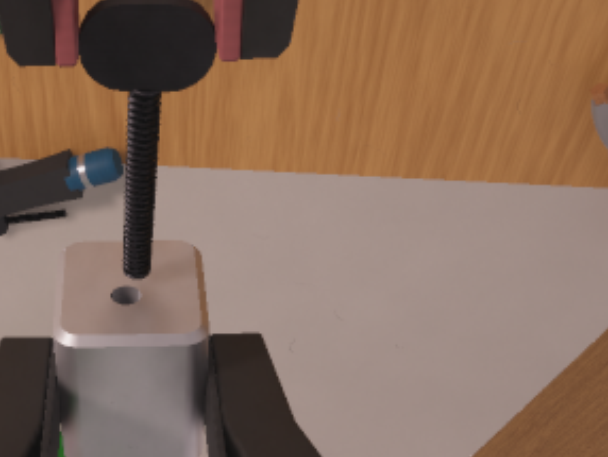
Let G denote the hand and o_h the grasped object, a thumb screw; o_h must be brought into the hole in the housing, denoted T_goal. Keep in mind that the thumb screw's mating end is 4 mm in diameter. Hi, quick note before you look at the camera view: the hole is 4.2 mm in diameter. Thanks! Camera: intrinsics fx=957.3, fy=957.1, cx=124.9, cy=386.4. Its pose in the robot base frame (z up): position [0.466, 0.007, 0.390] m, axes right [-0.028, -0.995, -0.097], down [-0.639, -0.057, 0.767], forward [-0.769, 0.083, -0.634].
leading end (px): [136, 270]
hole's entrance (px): [126, 295]
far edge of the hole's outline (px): [125, 285]
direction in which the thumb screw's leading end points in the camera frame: [-0.02, 0.63, 0.78]
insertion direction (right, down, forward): [0.02, 0.72, 0.69]
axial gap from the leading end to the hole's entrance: 2.4 mm
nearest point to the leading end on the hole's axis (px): [125, 281]
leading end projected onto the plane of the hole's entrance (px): [136, 284]
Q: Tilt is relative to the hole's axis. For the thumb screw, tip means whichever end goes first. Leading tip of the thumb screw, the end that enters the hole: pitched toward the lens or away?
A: Away
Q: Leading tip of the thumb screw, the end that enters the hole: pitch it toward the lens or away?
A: Toward the lens
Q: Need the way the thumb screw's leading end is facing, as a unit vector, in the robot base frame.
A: [-1.00, 0.05, -0.01]
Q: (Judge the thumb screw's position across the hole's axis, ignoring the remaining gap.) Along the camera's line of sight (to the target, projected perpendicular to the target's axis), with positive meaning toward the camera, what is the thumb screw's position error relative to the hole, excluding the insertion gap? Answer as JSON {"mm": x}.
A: {"mm": -2.4}
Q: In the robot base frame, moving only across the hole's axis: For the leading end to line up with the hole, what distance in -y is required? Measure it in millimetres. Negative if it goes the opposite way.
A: -1.3
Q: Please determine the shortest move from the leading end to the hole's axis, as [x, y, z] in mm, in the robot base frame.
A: [0.3, 1.3, 2.5]
